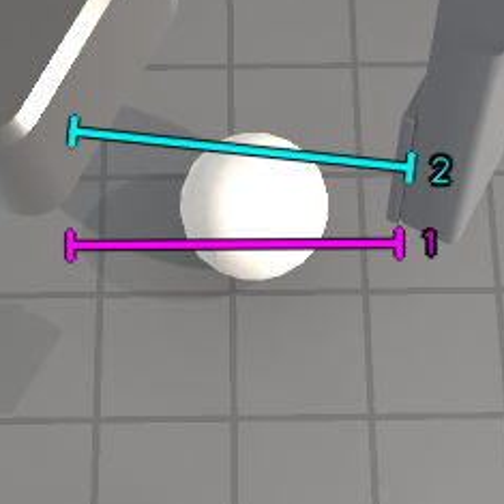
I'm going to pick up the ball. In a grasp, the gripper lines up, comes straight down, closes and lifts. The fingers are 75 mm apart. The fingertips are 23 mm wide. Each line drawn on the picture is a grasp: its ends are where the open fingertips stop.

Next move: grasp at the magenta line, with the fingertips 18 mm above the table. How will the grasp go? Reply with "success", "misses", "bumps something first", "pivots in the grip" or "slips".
success
